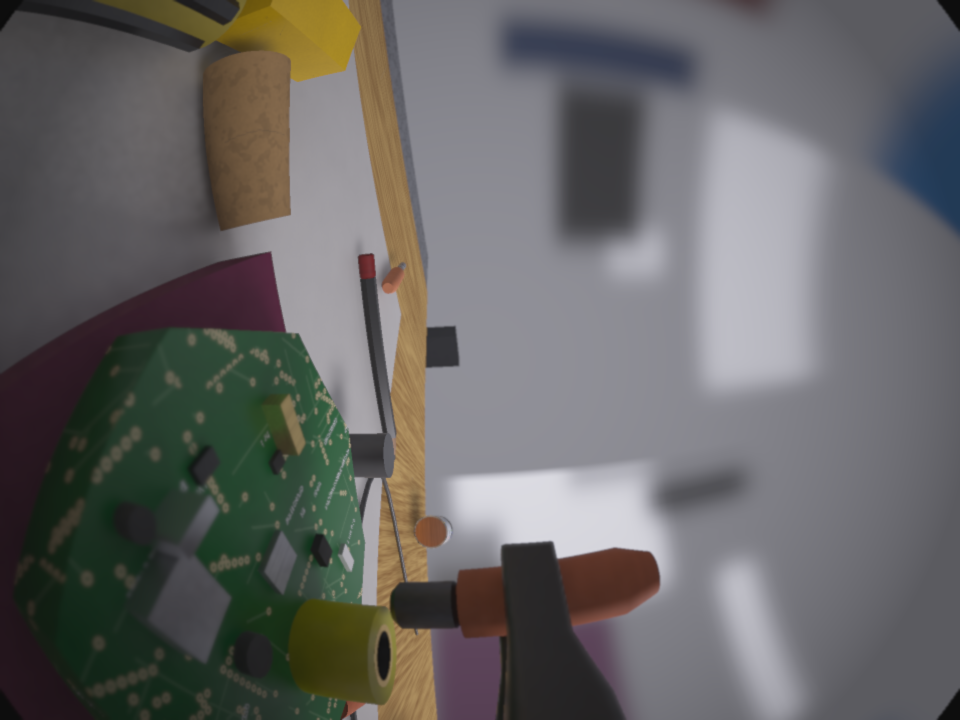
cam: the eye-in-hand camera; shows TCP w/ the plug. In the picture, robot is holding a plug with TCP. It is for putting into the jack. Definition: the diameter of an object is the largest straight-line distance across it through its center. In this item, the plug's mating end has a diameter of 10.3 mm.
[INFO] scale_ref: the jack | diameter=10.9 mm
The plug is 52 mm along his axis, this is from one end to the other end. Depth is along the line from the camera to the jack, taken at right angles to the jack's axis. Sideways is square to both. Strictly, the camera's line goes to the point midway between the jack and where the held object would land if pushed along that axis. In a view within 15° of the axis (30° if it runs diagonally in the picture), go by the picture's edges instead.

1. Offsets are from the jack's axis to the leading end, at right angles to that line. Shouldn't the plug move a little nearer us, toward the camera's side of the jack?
Yes

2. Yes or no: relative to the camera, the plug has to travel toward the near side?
Yes

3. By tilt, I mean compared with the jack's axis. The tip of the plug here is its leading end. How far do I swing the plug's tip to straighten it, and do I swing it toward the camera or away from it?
5°, toward the camera

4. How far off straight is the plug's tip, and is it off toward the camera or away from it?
5°, away from the camera

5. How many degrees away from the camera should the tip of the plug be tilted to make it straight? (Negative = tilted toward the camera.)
-5°

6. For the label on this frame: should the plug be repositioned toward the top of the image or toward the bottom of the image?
Bottom
